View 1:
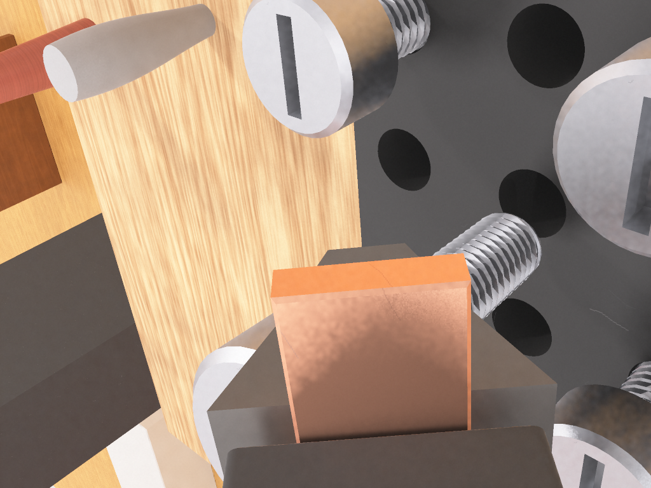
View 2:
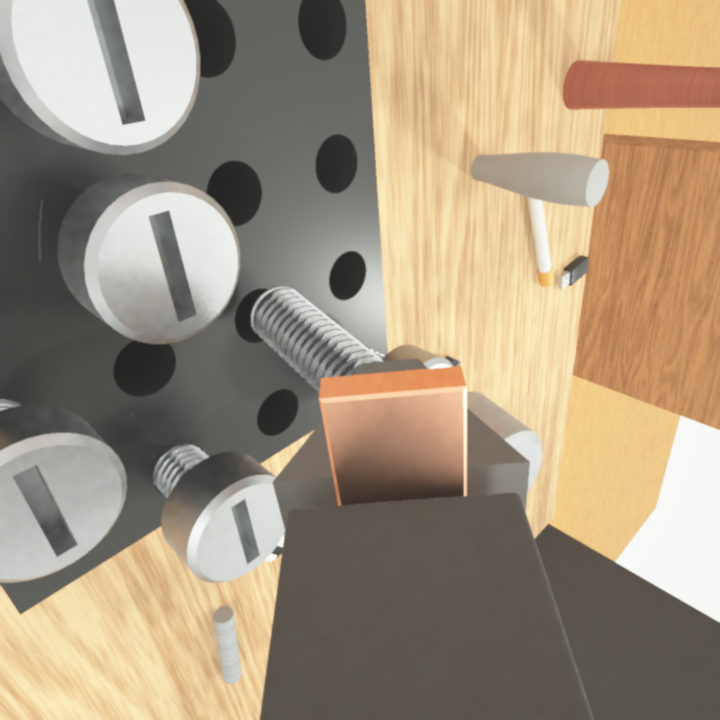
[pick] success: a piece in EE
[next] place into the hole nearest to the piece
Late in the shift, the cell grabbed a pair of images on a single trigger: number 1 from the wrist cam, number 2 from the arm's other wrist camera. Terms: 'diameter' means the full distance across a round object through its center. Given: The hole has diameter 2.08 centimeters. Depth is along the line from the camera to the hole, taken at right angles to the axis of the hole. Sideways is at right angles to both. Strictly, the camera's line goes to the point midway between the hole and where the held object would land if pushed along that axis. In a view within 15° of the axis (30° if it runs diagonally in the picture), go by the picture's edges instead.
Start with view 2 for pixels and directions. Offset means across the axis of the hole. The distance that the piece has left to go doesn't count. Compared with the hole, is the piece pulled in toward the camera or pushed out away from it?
Pulled in
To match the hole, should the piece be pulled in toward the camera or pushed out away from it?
Pushed out
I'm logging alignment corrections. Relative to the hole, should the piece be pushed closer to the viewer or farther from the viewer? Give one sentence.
It should be pushed farther from the viewer.
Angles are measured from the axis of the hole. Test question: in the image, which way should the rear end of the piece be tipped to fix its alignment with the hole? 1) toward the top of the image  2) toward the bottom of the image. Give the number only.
1
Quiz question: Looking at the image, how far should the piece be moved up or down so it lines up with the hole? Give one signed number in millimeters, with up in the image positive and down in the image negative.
-4.1 mm
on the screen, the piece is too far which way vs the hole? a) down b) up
b
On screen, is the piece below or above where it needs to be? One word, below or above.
above
